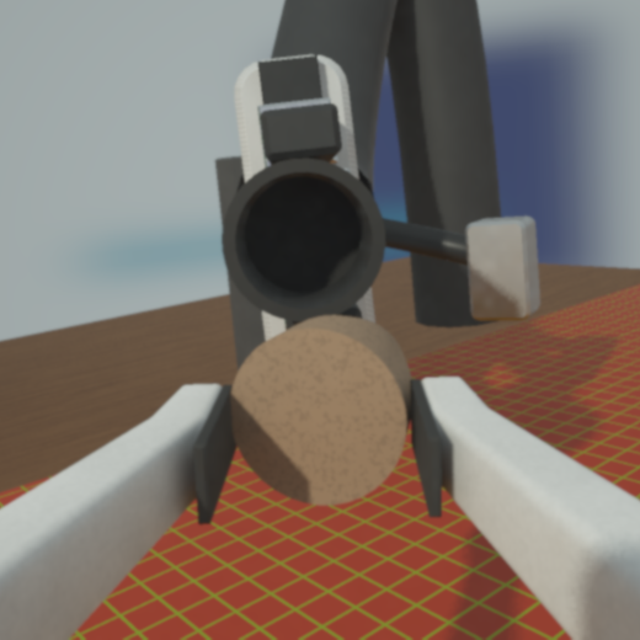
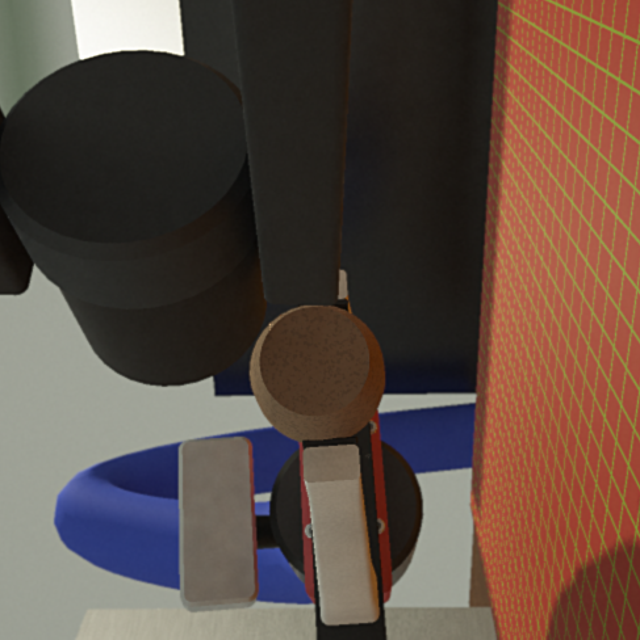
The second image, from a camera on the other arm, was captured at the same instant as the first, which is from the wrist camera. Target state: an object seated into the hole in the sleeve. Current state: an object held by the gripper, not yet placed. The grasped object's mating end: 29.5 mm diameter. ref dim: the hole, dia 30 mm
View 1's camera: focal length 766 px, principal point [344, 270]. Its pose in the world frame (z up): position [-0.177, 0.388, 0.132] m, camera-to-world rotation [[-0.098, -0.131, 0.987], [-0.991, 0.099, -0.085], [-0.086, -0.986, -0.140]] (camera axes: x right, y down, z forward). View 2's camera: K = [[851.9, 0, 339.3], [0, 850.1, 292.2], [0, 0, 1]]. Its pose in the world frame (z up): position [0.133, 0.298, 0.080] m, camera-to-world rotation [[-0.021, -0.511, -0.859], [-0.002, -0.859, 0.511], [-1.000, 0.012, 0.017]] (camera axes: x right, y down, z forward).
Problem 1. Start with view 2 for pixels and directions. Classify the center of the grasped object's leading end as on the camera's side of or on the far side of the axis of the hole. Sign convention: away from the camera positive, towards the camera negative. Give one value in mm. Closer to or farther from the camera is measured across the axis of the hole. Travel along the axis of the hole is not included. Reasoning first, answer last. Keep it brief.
Leading end at [314, 360], hole at [174, 301]
Gap along the axis ≈ 10.3 mm
Pushed straight in, it lands at [314, 338]
Its miss has a component of 59.4 px towards the camera
Scale that way ≈ 4.59 px/mm
Offset = 59.4 / 4.59 = 12.9 mm
=> -12.9
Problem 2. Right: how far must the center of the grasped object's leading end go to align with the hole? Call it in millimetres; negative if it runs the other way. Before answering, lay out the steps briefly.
Leading end at [314, 360], hole at [174, 301]
Gap along the axis ≈ 10.3 mm
Pushed straight in, it lands at [314, 338]
Its miss has a component of 131.7 px right
Scale that way ≈ 5.22 px/mm
Offset = 131.7 / 5.22 = 25.2 mm
=> -25.2
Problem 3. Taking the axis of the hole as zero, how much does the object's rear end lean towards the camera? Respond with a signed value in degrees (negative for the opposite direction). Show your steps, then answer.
Leading end at [314, 360]
30 mm back along its center line: [319, 377]
If it were straight, that would be at [314, 414]
The difference has a component of 33.0 px away from the camera
At about 3.99 px/mm, that's 33.0 / 3.99 = 8.3 mm
Its rear end leans asin(8.3 / 30) = 16° that way, so its leading end points towards the camera
=> -16
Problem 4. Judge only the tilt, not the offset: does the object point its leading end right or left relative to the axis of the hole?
left
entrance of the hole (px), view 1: [304, 240]
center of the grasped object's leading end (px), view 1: [354, 369]
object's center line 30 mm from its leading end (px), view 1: [316, 416]
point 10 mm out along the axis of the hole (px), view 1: [304, 243]
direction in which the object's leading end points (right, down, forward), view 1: [0.22, -0.14, 0.96]
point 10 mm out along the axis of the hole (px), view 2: [181, 324]
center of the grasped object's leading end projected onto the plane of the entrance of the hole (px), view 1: [350, 359]
